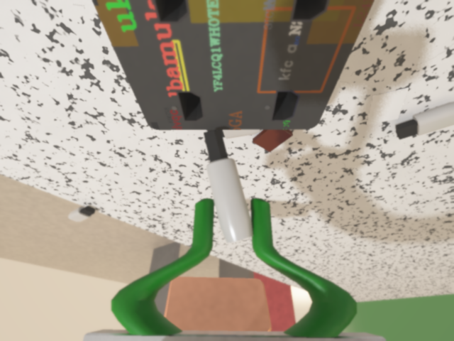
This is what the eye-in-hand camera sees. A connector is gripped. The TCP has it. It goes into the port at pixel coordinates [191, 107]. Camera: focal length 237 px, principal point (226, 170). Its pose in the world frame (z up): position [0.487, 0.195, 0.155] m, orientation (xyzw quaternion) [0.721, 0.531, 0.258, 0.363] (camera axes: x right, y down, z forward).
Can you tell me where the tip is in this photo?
(212, 136)
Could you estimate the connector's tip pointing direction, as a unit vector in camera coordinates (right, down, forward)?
[-0.25, -0.94, 0.22]
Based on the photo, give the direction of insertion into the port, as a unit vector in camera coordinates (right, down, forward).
[0.01, -0.86, 0.52]
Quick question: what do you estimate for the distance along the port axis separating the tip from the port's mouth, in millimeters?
5 mm
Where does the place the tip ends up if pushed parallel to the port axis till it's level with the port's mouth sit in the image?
(213, 128)
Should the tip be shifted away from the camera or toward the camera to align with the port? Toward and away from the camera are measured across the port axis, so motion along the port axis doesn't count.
toward
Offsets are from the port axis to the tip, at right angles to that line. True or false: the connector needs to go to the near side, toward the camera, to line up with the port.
True
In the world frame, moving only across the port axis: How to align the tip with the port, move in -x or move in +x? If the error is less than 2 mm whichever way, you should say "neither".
-x
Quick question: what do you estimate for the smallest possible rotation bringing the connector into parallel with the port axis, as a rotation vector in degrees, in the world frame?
[9, -21, -2]
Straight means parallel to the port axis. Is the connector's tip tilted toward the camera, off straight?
Yes.
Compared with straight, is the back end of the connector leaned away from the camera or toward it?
Away from the camera
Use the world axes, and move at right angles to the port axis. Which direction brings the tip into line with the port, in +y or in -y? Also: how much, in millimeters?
-y, 4 mm
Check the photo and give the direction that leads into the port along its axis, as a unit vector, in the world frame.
[-0.10, 0.03, -0.99]
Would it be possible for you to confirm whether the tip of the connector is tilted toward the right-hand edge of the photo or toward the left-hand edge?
It is tilted toward the left-hand edge.
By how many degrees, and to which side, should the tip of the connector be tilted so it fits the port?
17.3° to the right
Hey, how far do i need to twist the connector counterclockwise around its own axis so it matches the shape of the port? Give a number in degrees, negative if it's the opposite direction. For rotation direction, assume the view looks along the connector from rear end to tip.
-0.3
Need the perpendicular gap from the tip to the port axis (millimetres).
14 mm
